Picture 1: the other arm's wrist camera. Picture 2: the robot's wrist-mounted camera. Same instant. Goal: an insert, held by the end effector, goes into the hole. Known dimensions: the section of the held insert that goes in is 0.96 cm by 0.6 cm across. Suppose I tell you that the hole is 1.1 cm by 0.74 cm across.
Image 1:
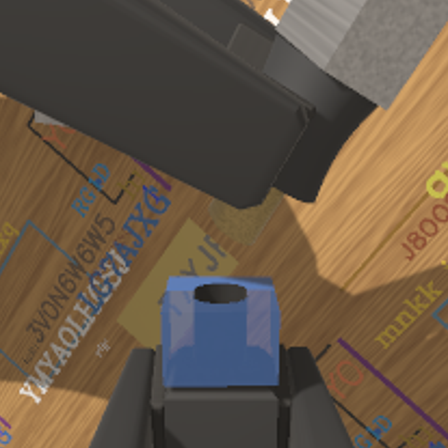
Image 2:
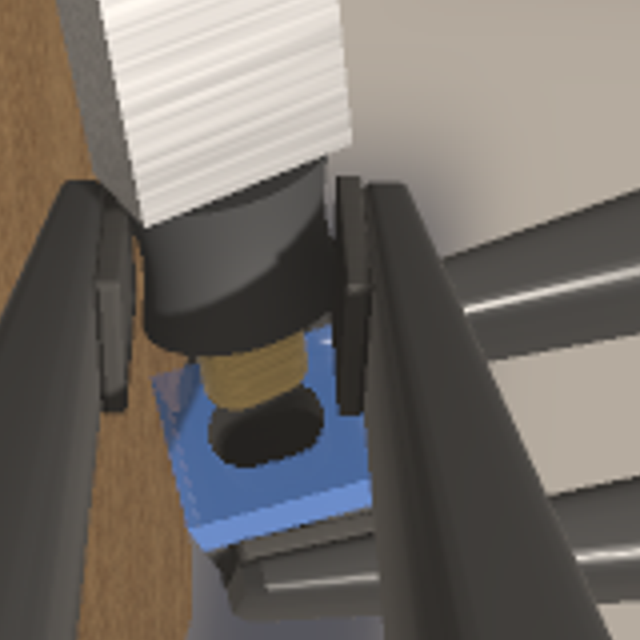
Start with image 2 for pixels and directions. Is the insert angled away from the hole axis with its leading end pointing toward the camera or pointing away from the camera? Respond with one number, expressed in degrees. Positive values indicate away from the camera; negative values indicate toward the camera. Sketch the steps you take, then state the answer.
If it were straight, the insert would be seen about 19° from end-on
It's seen about 50° from end-on
Its back end leans 50 - 19 = 31° away from the camera, so its leading end points toward the camera
So: -31

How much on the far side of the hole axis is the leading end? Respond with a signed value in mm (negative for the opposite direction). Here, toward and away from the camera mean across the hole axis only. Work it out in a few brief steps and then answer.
Image 2: leading end at (257, 380), hole at (265, 424)
Image 1: leading end at (229, 227), hole at (220, 292)
Let g be the gap along the axis, d the offset away from image 2's camera, and s the offset to the right in image 2
s ≈ 0.8 mm
In image 2 it looks 3.9 mm out along the axis: 0.29 g + 0.96 d - 0.01 s = 3.9
In image 1 it looks 8.7 mm out along the axis: 0.97 g + 0.03 d - 0.25 s = 8.7
Solving: g = 9.1 mm, d = 1.3 mm
So: 1.3

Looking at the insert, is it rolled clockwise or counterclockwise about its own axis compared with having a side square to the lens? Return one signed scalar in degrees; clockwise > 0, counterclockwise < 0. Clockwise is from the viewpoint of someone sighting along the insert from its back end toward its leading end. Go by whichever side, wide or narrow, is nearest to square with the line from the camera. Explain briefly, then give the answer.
Across its leading end, its midline runs from (211, 400) to (301, 360)
Square to the camera, that would run from (206, 387) to (308, 372)
So it's rolled about 23° counterclockwise
So: -23

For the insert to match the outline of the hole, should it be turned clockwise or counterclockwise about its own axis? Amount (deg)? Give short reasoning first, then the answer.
Across its leading end, its midline runs from (211, 400) to (301, 360)
Matched to the hole, that would run from (206, 390) to (307, 369)
So it's rolled about 18° counterclockwise
So: 18 degrees clockwise

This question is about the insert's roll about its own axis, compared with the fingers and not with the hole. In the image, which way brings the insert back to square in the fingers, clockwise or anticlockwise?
clockwise

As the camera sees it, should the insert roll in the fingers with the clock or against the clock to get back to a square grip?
with the clock
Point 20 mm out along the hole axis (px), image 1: (219, 141)
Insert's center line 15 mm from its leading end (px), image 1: (292, 126)
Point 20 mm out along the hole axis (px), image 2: (238, 356)
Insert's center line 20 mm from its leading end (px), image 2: (226, 189)
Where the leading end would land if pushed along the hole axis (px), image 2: (268, 409)
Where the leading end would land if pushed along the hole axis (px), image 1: (229, 294)

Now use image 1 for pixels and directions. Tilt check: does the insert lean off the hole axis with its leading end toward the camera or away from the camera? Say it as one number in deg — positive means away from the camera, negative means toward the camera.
7

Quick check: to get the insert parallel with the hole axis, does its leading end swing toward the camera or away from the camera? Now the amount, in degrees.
7 degrees toward
